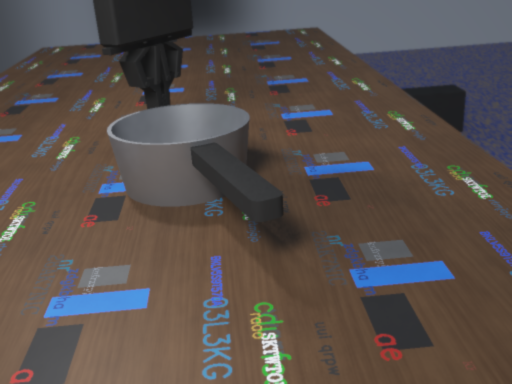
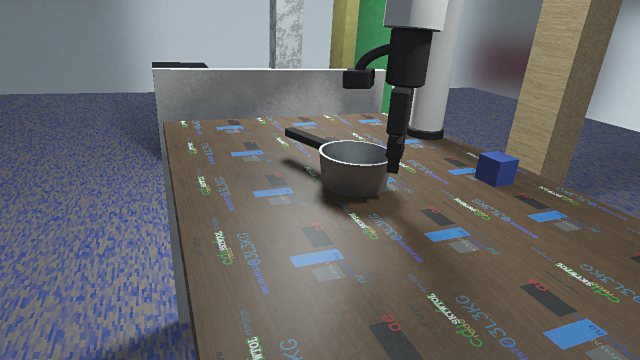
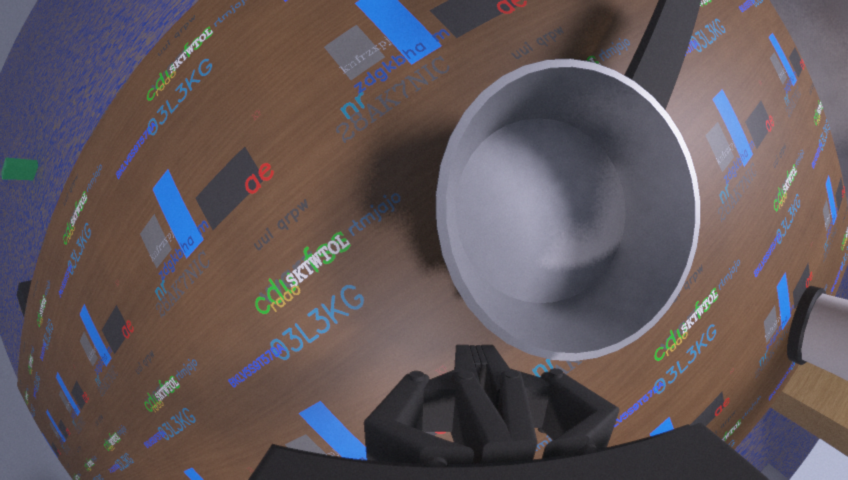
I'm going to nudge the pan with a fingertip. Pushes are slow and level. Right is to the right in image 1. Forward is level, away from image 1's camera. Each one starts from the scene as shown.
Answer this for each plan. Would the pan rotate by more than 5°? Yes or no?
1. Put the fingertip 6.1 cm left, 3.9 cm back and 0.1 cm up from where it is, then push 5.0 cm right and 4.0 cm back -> Yes
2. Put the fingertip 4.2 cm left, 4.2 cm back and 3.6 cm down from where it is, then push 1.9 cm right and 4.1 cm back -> Yes
